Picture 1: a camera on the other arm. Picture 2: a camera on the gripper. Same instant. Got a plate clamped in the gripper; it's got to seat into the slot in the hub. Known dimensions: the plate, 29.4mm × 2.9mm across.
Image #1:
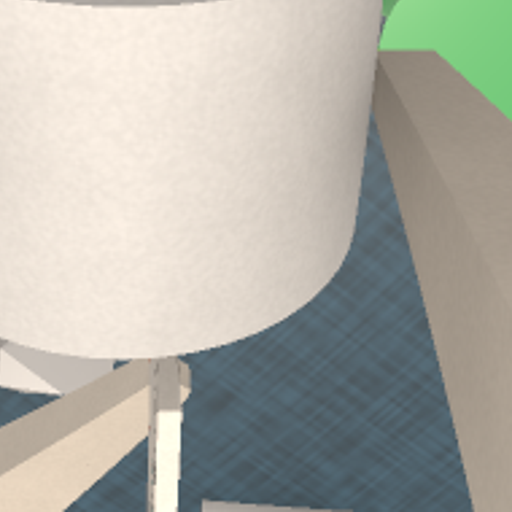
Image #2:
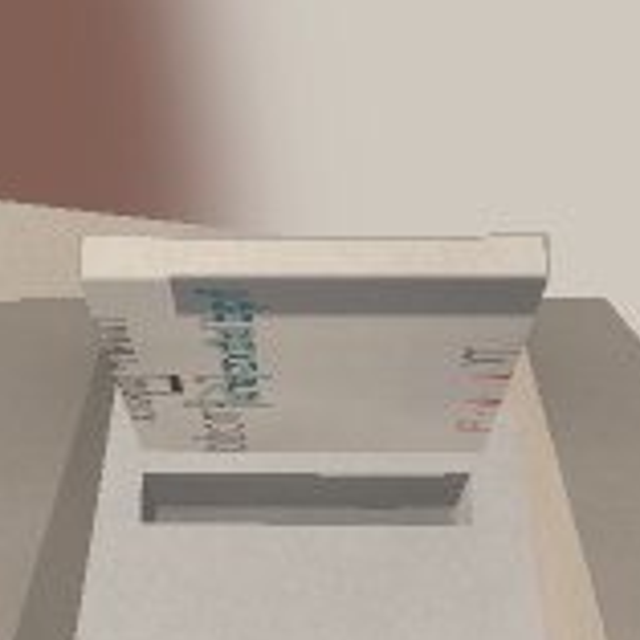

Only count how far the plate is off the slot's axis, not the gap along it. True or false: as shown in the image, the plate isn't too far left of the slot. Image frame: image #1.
True

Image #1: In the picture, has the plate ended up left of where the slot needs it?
No

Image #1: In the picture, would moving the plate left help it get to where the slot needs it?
Yes
